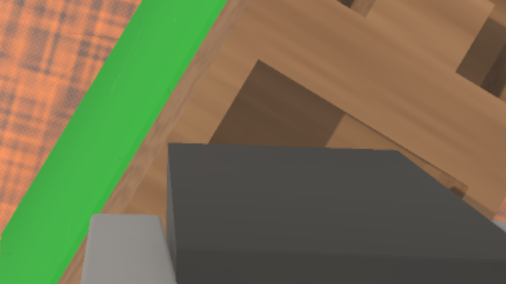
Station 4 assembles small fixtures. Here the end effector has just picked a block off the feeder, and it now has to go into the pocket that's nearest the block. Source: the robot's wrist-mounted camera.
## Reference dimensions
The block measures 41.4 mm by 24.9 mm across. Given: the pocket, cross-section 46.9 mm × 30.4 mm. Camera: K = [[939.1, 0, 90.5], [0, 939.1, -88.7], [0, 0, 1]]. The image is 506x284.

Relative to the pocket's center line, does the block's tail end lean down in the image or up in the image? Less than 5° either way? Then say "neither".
neither

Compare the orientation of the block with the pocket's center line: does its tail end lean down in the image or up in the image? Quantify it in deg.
2.1° up

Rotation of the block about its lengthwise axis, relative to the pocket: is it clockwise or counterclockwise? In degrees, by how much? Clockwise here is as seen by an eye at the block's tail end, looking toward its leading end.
30.1° counterclockwise

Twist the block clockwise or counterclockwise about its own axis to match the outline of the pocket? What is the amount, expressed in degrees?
30.1° clockwise

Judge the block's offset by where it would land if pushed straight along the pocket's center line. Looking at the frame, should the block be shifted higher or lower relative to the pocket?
Higher

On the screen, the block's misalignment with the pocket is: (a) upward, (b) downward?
(b) downward
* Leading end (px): [280, 215]
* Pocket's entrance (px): [322, 191]
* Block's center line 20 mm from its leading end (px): [297, 248]
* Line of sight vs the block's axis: 16.2°
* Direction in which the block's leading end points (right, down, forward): [0.07, 0.06, 1.00]
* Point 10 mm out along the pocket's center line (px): [336, 207]
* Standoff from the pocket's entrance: 8.0 mm
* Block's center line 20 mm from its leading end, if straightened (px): [306, 253]
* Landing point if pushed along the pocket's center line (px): [272, 202]
